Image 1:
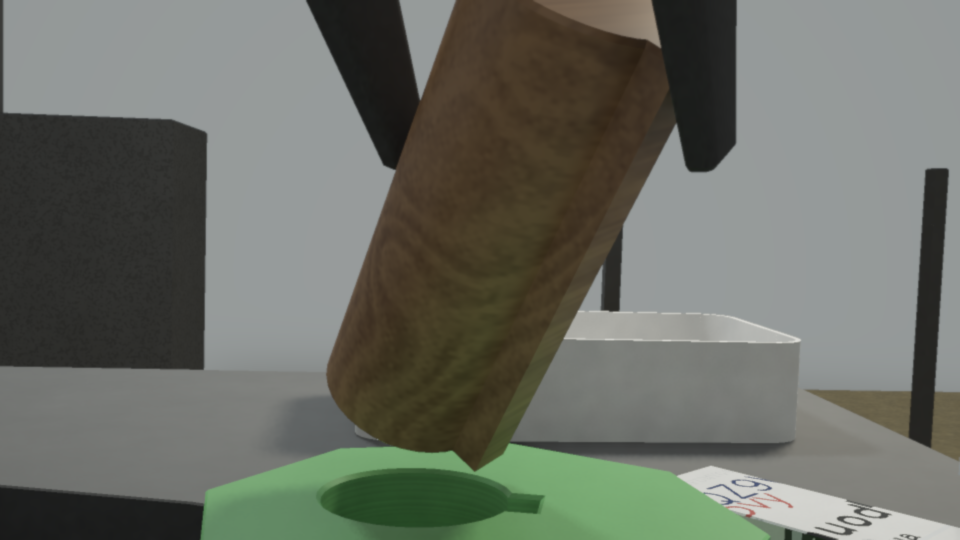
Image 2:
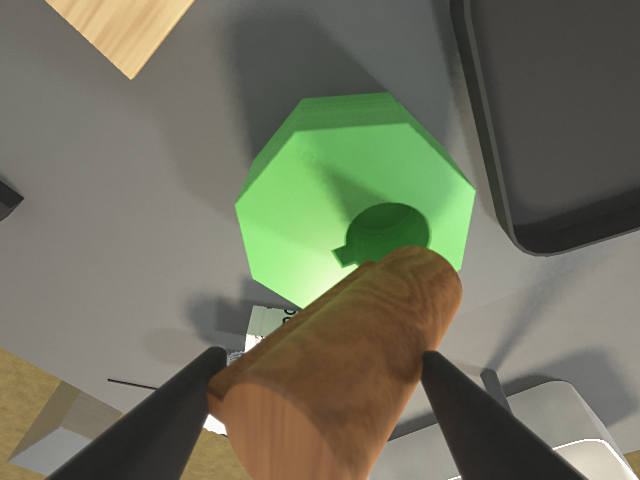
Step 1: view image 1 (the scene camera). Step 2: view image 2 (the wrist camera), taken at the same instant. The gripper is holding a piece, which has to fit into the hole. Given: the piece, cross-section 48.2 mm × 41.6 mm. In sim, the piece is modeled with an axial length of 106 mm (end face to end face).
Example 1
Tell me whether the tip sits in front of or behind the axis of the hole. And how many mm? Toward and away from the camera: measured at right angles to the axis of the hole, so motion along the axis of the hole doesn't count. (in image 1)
behind, 18.2 mm

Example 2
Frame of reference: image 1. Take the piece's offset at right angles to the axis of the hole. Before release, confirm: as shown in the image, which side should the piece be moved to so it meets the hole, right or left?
Right

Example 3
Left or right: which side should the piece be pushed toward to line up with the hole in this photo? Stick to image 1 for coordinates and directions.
right

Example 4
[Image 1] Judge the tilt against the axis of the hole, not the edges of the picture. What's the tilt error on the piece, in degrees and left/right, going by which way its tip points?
16.4° left

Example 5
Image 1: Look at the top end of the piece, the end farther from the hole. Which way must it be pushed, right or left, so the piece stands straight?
Left

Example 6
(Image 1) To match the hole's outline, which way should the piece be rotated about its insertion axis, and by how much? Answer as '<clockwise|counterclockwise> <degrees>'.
counterclockwise 27.0

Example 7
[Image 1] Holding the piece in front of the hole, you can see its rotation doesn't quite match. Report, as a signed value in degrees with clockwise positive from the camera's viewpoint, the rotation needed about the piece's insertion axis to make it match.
-27.0 degrees

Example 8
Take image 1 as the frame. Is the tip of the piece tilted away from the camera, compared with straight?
Yes

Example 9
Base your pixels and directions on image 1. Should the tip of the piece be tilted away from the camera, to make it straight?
No

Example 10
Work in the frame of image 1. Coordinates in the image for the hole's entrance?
x=415, y=494

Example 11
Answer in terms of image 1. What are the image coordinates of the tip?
x=408, y=391

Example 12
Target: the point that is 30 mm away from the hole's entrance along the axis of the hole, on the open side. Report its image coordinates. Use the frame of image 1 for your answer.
x=419, y=364

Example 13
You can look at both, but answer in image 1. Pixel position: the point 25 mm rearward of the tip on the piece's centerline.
x=440, y=315

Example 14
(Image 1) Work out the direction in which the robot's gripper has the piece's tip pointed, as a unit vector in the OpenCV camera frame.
[-0.34, 0.77, 0.53]

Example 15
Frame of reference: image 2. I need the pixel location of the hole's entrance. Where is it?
x=387, y=240

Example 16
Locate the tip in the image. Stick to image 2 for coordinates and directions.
x=417, y=285

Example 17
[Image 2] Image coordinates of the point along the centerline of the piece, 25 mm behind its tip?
x=398, y=308

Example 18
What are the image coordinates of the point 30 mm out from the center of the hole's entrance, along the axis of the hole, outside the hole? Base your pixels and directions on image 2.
x=396, y=279

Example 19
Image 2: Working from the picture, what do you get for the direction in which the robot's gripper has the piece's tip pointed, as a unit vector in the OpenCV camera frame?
[0.55, -0.29, 0.78]

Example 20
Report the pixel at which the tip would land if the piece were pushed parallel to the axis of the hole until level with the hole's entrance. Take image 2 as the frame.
x=410, y=259

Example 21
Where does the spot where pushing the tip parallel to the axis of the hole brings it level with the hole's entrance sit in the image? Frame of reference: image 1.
x=405, y=472

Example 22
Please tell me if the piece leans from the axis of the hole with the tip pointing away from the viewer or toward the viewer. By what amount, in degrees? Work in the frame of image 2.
away, 24.6°

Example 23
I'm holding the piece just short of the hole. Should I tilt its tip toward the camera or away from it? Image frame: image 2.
Toward the camera.

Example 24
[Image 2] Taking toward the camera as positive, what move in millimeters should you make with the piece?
16.3 mm

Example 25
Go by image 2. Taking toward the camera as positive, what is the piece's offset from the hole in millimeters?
-16.3 mm
